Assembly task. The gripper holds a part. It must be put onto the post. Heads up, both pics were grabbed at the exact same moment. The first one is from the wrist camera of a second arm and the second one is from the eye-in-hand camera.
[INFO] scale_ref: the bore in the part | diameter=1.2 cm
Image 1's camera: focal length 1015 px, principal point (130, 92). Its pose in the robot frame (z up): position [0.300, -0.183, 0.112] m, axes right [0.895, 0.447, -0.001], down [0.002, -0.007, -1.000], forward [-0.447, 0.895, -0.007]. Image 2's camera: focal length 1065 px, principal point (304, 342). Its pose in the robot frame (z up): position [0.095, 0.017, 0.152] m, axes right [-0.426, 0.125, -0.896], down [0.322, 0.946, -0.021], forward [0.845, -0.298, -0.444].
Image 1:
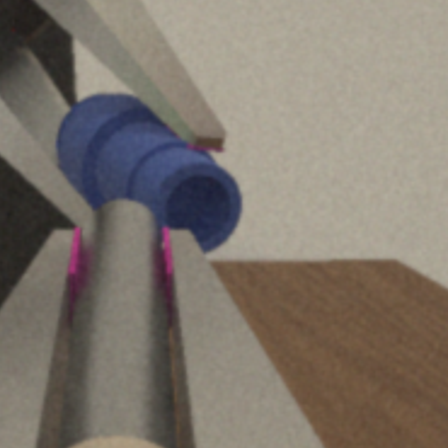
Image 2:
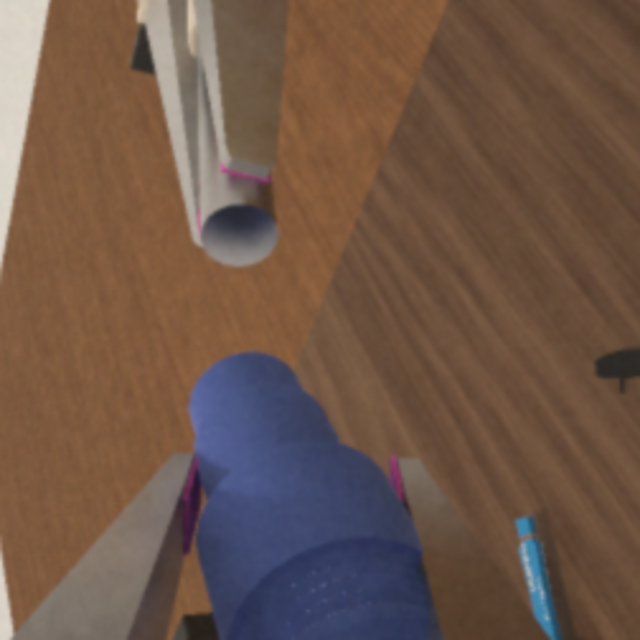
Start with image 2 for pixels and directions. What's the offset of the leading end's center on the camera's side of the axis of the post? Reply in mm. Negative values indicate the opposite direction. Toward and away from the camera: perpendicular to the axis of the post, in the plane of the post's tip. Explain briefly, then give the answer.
Image 2: leading end at (245, 401), post at (239, 235)
Image 1: leading end at (198, 209), post at (122, 237)
Let g be the gap along the axis, d the offset away from image 2's camera, and s the offset to the right in image 2
s ≈ -0.6 mm
In image 2 it looks 24.0 mm out along the axis: 0.6 g + 0.8 d = 24.0
In image 1 it looks 12.9 mm across the axis (right is positive): 0.95 d - 0.31 s = 12.9
Solving: g = 22.2 mm, d = 13.4 mm
So: -13.4

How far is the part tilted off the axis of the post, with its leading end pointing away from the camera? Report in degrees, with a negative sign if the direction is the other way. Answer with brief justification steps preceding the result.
If it were straight, the part would be seen about 46° from end-on
It's seen about 32° from end-on
Its rear end leans 46 - 32 = 14° closer to the camera, so its leading end points farther from the camera
So: 14
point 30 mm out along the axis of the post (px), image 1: (123, 173)
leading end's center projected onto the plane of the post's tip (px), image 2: (239, 302)
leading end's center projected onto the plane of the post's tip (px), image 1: (207, 261)
